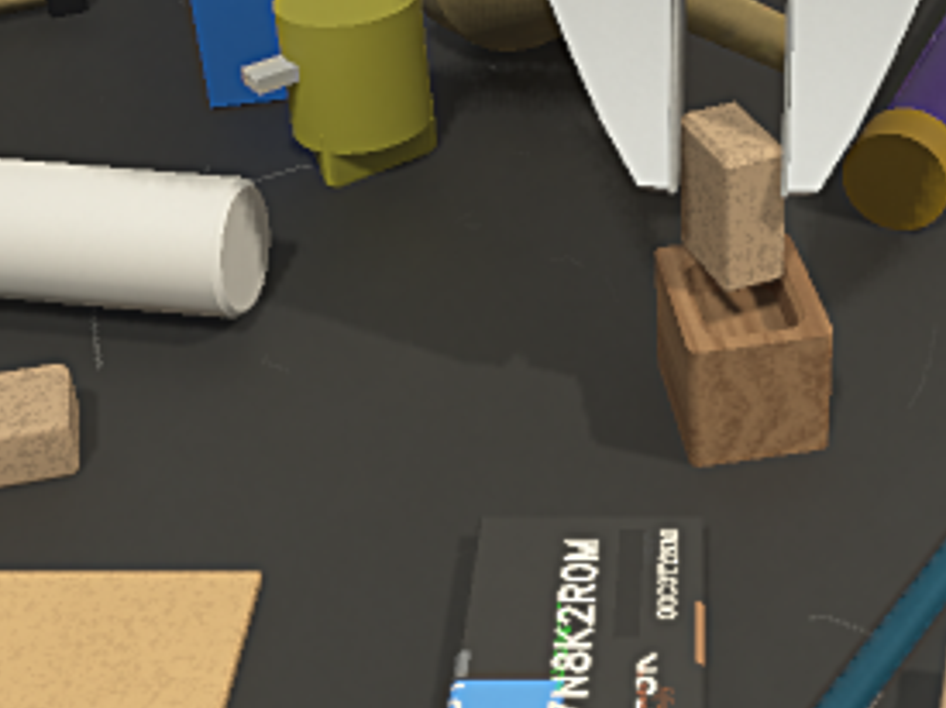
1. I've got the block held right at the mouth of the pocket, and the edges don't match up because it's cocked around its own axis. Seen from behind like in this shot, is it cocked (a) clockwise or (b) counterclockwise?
b
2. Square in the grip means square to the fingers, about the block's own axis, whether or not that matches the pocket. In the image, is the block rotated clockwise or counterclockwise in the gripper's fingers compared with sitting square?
counterclockwise
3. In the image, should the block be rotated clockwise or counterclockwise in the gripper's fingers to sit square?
clockwise
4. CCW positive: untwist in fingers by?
-30°
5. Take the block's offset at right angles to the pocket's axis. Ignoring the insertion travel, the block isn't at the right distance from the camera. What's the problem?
It's too far from the camera.
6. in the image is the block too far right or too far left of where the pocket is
too far left
